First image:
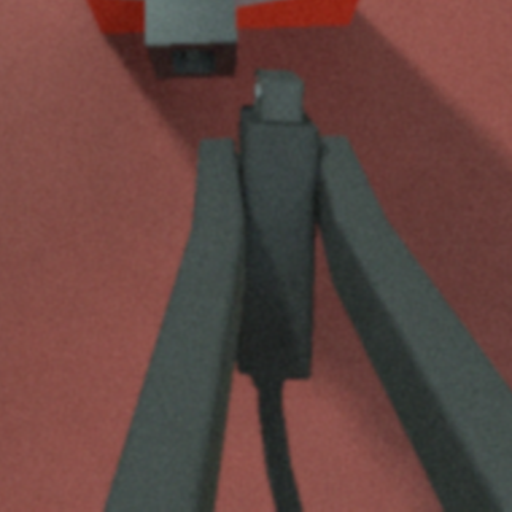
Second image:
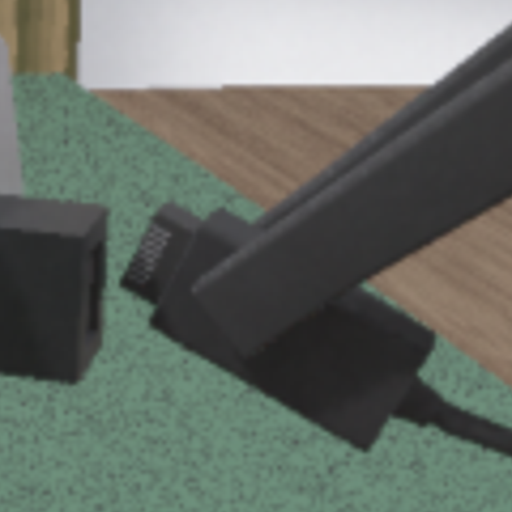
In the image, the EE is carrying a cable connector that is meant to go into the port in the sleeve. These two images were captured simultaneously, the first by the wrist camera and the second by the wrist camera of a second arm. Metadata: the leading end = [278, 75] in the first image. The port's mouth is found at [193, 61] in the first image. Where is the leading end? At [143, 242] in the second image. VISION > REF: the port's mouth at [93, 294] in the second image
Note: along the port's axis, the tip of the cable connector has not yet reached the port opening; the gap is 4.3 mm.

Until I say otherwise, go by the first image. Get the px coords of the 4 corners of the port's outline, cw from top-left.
[170, 50], [214, 49], [215, 71], [174, 73]

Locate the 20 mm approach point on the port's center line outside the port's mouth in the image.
[197, 168]

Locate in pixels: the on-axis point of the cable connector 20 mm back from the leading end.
[274, 184]

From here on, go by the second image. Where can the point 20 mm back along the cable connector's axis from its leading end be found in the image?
[249, 303]

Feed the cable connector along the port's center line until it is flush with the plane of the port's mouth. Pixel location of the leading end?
[117, 239]

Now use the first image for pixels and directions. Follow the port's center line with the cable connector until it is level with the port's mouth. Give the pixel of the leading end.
[276, 52]

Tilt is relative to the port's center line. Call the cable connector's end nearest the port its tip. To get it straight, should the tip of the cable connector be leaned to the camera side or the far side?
Lean it 22° to the far side.

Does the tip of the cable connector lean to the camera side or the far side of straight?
It leans to the camera side, by 22°.

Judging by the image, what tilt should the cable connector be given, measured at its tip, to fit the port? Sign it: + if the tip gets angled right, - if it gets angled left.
-6°

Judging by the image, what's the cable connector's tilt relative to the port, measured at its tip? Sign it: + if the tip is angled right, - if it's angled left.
6°

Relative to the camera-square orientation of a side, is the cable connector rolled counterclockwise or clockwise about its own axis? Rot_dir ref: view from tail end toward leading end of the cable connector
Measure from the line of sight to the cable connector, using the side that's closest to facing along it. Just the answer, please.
Clockwise

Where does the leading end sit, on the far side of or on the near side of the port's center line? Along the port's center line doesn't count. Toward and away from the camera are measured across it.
Near side

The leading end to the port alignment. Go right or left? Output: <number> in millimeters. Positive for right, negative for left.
-16

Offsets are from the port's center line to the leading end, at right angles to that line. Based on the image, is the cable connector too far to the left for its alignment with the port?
No

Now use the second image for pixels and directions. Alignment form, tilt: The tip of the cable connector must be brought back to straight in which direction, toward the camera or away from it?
The tip must be brought back 3° away from the camera.

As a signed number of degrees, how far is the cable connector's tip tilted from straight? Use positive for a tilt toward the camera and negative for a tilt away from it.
+3°
